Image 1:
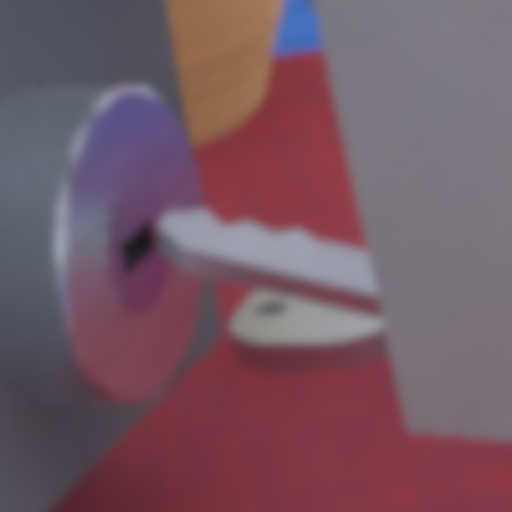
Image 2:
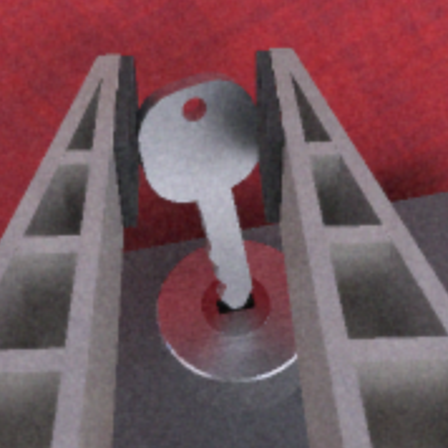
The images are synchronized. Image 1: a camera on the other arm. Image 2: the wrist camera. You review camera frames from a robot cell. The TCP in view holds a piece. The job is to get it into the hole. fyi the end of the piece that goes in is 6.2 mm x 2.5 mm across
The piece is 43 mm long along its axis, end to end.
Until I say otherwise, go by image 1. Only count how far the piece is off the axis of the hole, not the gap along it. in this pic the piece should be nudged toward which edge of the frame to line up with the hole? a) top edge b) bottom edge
b

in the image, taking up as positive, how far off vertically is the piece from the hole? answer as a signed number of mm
+1.4 mm

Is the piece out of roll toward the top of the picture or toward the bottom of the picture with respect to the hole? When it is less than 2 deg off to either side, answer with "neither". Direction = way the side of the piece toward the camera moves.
down

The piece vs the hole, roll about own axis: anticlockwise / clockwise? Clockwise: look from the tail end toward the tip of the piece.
anticlockwise

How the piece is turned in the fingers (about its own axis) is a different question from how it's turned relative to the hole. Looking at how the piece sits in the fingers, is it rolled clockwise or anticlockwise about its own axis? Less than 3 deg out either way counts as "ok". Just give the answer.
anticlockwise

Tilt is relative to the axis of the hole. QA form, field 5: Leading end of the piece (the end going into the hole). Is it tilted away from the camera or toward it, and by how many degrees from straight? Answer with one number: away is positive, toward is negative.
-10°

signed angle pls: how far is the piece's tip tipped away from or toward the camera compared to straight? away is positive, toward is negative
-10°

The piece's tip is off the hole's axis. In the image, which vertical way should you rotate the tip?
Down

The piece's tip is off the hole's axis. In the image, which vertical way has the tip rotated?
Up
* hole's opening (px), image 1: (138, 246)
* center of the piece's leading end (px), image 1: (162, 231)
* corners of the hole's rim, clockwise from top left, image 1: (119, 245), (151, 217), (156, 247), (124, 276)
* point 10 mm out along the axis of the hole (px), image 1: (239, 249)
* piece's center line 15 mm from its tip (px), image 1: (323, 270)
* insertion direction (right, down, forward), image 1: [-0.92, -0.08, 0.39]
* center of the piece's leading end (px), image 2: (236, 302)
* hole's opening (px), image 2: (235, 304)
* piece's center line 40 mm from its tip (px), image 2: (189, 99)
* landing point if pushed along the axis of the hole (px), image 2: (237, 311)
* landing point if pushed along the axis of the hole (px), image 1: (135, 230)

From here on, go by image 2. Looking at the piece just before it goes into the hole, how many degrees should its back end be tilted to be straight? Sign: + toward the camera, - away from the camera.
+14°

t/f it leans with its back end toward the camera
false
